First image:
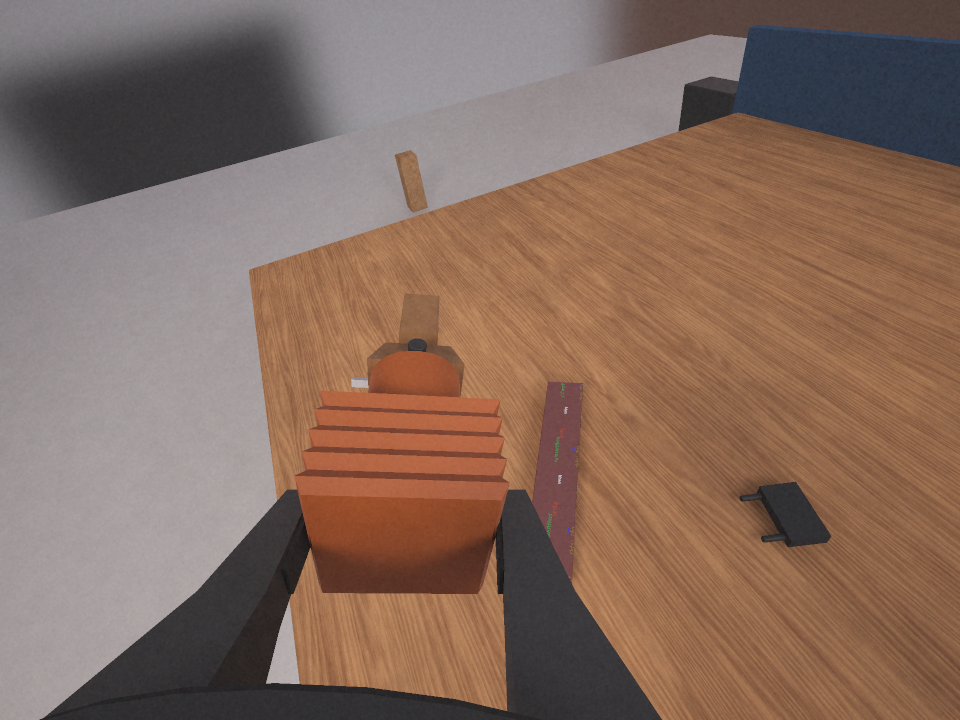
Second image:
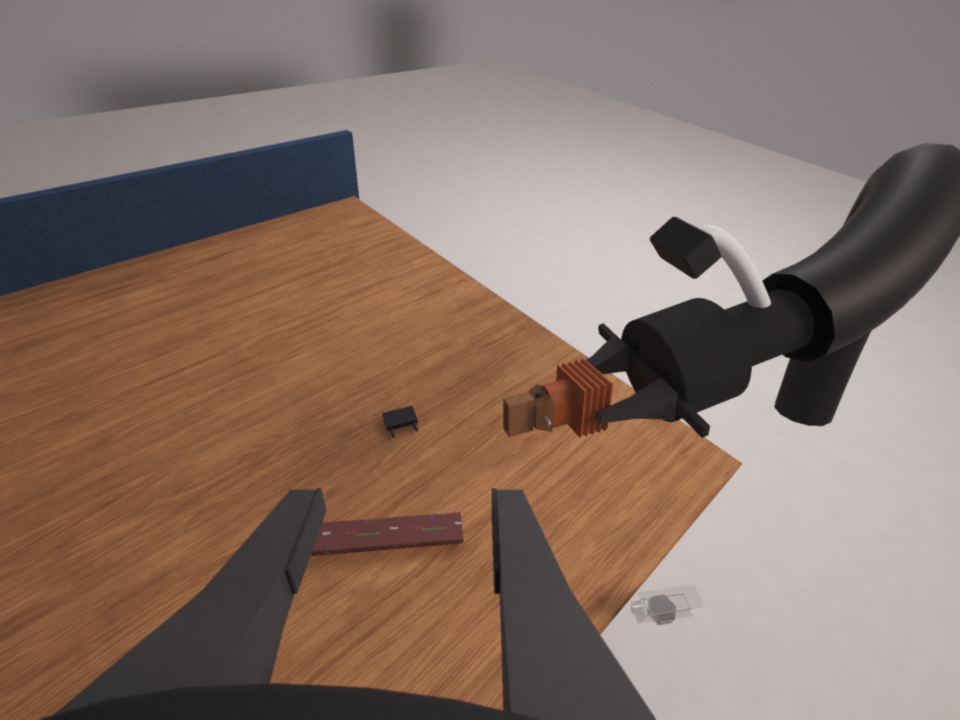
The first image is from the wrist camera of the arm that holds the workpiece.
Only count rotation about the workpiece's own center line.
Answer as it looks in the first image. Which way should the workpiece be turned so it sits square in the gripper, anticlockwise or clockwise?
anticlockwise

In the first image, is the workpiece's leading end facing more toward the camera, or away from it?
away

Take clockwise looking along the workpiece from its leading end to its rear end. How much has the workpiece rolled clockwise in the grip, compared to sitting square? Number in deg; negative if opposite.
-6

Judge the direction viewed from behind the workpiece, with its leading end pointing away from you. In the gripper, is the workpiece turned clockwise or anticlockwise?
clockwise
